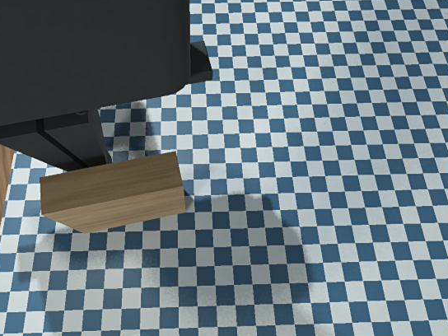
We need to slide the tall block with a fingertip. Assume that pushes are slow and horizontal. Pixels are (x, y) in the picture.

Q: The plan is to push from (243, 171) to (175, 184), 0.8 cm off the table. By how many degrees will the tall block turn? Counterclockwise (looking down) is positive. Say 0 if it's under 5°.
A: 0
